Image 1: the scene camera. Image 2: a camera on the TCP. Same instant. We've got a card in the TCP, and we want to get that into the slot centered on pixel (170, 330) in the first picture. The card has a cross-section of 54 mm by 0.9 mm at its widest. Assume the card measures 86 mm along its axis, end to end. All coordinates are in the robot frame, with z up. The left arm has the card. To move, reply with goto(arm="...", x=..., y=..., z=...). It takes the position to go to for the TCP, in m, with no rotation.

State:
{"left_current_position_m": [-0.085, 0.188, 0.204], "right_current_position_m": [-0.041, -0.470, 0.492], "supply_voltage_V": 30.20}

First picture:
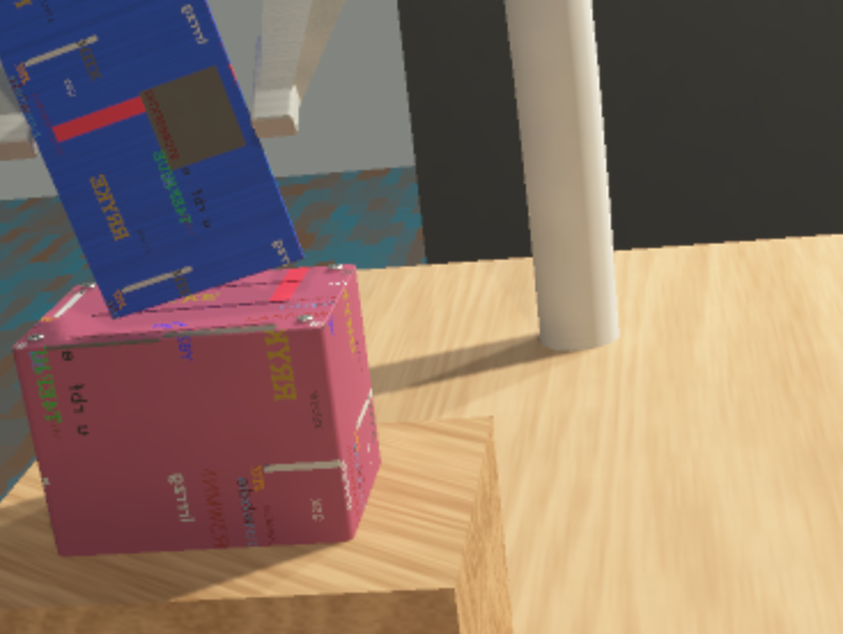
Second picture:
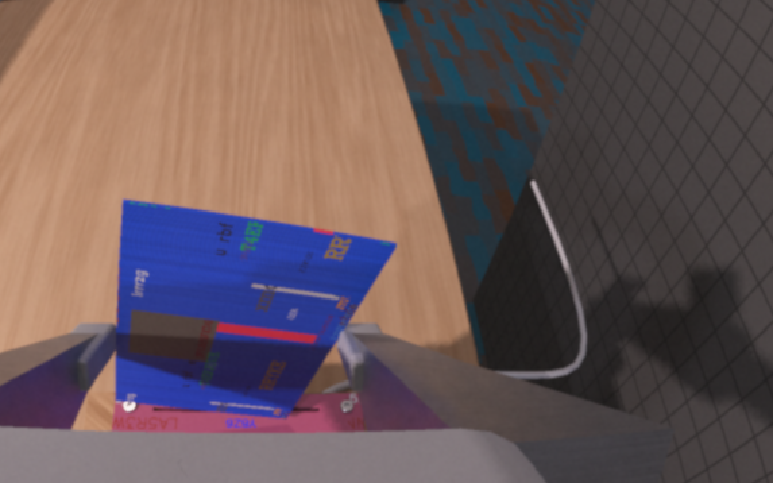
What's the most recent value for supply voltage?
30.20 V

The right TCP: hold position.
goto(arm="right", x=-0.041, y=-0.470, z=0.492)
